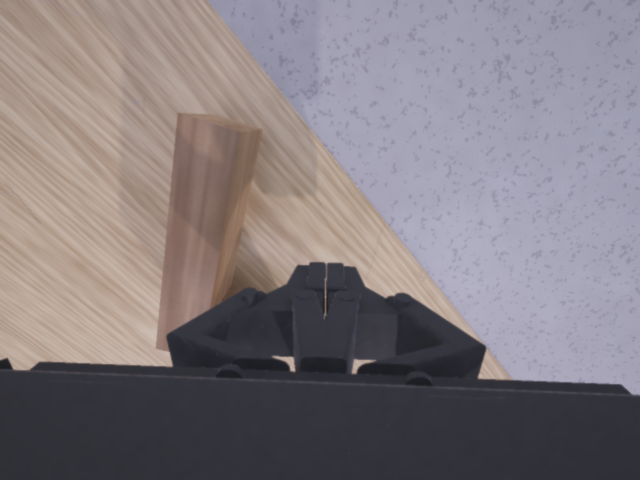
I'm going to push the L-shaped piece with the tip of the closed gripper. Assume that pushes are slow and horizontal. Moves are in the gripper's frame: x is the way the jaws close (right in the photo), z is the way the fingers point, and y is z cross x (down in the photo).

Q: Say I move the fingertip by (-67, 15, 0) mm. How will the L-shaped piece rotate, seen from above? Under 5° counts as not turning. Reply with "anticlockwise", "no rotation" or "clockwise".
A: clockwise

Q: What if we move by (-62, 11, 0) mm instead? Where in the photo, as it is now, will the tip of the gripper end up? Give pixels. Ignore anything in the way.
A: (161, 304)

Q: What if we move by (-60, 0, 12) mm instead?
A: (178, 264)
